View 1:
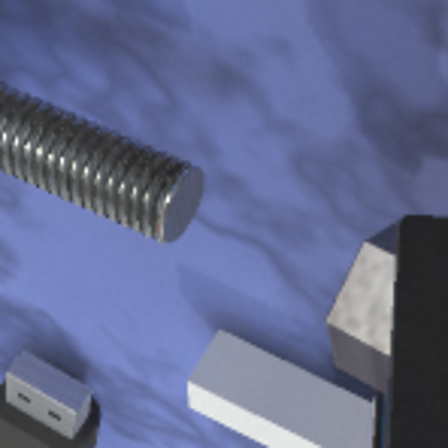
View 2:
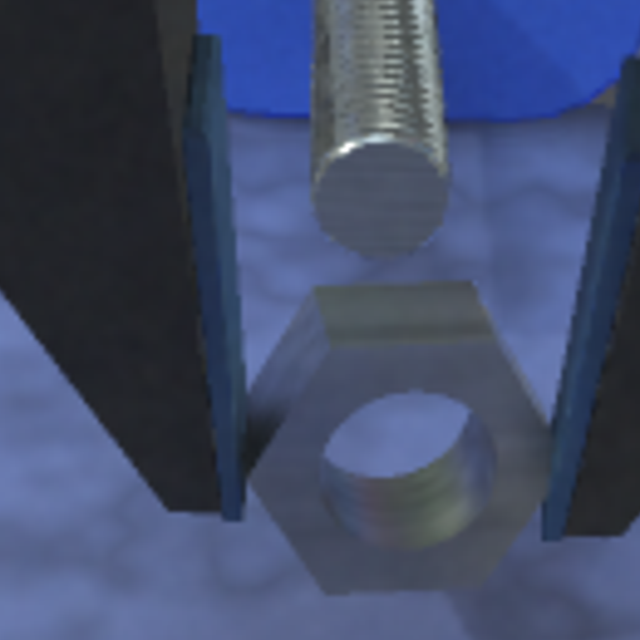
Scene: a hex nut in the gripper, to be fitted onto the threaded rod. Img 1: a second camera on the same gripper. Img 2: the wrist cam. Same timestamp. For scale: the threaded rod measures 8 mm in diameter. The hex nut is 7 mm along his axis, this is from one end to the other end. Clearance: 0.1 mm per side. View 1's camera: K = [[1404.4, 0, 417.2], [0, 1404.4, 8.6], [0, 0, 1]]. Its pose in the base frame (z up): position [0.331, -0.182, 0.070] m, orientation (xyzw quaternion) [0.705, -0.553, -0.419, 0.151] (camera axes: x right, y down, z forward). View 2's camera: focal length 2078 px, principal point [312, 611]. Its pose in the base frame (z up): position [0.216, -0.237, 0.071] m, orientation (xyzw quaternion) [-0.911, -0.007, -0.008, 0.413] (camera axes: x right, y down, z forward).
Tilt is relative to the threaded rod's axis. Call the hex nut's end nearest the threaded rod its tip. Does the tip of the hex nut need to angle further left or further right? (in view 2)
Further right
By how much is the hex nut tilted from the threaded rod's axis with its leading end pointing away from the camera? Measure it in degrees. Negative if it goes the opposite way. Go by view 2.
7
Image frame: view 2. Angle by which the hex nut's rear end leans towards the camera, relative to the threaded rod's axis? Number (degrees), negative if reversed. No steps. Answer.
7
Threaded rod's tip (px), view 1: [184, 206]
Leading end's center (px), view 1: [369, 288]
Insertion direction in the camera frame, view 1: [-0.91, -0.34, 0.25]
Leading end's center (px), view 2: [387, 403]
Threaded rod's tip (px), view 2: [381, 200]
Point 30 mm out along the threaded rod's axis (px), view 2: [393, 547]
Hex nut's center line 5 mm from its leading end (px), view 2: [402, 453]
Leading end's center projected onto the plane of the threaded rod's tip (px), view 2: [379, 200]
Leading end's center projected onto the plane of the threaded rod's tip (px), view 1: [184, 206]
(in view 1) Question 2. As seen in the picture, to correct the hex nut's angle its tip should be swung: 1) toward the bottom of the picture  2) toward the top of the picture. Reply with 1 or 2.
1
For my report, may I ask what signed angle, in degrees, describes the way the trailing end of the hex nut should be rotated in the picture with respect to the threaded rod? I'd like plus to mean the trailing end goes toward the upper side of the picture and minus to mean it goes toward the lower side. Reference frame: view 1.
+4°
